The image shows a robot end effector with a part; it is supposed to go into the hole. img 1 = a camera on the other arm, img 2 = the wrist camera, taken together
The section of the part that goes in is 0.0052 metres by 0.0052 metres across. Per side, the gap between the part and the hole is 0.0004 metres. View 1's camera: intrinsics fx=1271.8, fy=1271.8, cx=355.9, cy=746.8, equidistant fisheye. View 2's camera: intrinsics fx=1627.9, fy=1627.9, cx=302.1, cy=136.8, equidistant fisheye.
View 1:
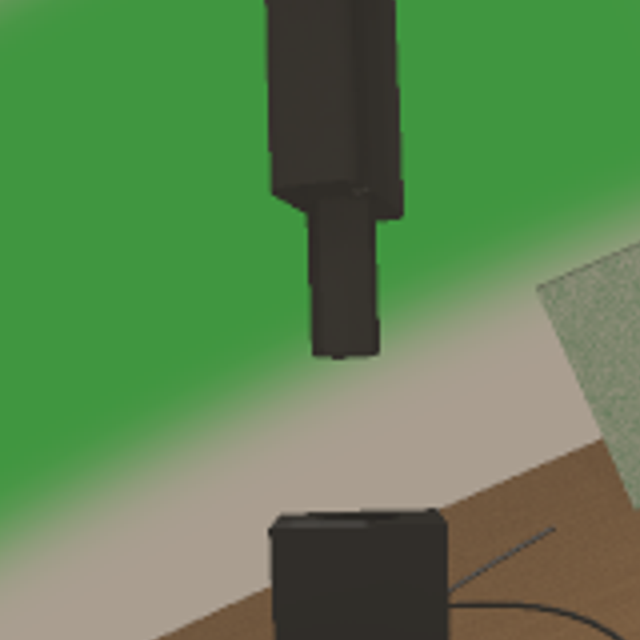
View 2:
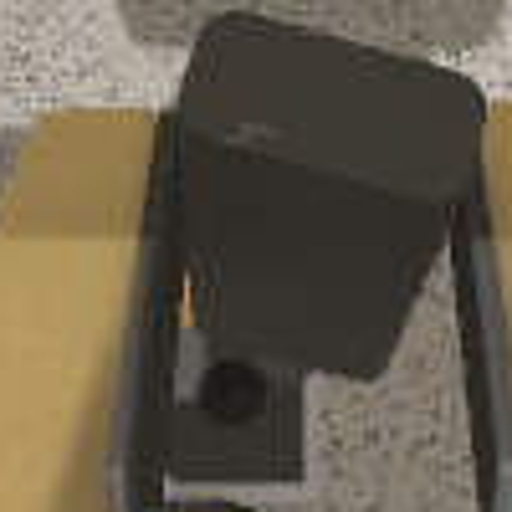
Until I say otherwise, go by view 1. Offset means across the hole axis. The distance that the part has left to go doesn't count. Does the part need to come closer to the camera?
Yes.

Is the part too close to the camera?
No.

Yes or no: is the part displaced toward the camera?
No

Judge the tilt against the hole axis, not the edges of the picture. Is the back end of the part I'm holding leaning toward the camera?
No.
